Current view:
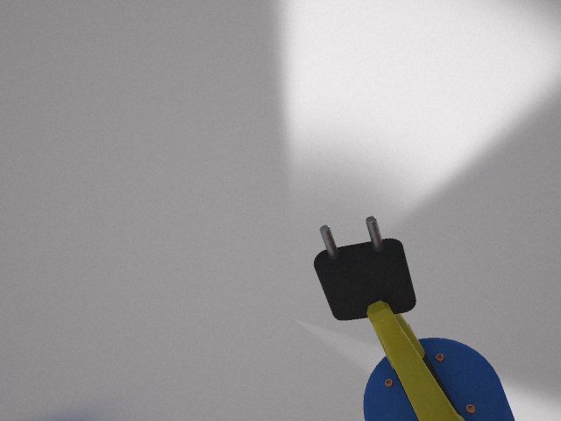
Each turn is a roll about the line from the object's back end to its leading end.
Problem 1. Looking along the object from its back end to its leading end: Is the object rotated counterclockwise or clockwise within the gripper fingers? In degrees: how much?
18 degrees counterclockwise
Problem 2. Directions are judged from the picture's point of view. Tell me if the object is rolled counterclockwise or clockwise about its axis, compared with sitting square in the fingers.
clockwise
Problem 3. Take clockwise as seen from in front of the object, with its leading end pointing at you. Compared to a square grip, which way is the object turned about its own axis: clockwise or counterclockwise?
clockwise
